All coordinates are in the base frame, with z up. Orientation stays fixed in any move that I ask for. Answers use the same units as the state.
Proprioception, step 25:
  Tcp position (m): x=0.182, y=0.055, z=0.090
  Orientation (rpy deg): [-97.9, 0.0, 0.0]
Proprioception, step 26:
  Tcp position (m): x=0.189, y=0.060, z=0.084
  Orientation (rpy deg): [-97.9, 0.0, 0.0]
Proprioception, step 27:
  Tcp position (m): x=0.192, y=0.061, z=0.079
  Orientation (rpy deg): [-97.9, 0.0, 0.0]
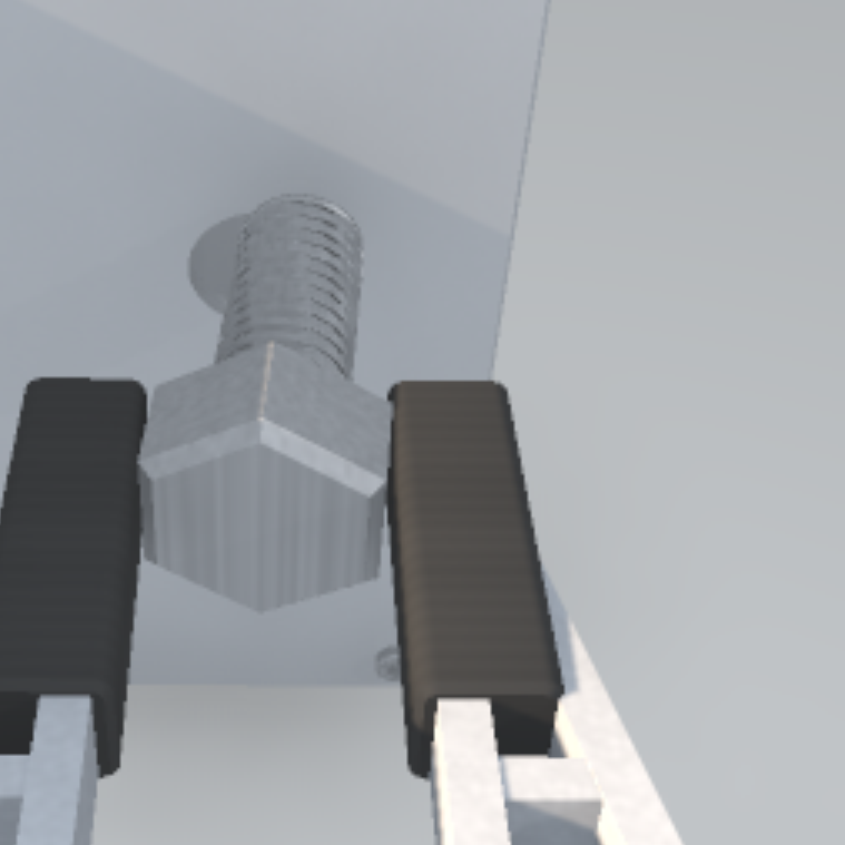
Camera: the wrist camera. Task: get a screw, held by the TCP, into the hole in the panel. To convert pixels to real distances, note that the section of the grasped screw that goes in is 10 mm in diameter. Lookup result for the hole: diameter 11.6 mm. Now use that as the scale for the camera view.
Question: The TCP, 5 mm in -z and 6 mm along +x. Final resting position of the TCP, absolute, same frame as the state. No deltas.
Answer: x=0.198, y=0.061, z=0.074

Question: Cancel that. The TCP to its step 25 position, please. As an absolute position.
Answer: x=0.182, y=0.055, z=0.090
